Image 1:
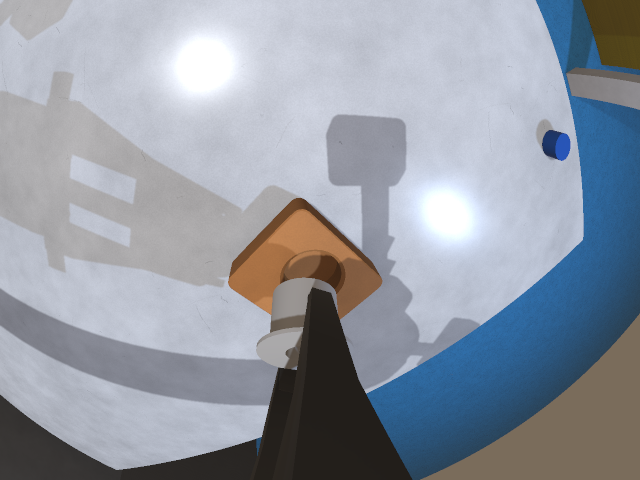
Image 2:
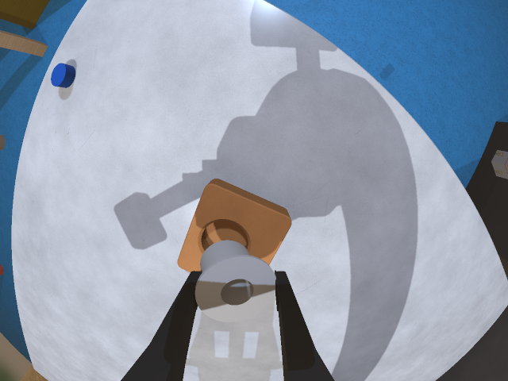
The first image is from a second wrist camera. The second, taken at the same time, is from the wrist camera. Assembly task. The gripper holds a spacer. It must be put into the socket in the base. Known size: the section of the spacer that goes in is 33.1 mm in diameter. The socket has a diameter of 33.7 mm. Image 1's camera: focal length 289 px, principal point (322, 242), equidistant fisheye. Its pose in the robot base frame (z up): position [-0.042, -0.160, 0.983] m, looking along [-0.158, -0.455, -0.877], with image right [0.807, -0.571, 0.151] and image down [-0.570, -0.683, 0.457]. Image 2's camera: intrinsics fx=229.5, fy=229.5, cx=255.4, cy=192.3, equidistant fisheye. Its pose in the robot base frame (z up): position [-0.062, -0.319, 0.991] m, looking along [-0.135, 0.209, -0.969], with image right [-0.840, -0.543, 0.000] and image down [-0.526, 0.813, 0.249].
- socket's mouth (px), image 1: (313, 278)
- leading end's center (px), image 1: (304, 297)
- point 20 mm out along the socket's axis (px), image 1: (317, 300)
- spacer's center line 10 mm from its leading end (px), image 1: (304, 313)
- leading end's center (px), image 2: (225, 263)
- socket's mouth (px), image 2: (224, 243)
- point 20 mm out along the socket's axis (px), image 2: (220, 258)
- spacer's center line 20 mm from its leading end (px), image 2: (232, 280)
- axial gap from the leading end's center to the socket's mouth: 16.0 mm
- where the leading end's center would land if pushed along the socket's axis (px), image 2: (228, 251)
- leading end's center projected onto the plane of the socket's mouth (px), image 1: (301, 280)
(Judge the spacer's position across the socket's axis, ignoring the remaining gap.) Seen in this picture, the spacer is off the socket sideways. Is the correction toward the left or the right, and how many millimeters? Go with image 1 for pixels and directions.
Toward the right, 6.4 mm
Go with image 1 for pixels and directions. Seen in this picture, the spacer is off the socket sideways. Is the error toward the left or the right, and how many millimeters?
Toward the left, 6.4 mm
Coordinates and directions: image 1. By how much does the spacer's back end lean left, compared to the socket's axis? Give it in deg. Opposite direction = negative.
+8
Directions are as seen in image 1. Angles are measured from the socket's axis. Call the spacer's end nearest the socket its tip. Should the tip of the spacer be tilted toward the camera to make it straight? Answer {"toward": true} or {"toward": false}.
{"toward": false}
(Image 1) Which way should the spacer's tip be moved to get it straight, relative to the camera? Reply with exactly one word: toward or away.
away
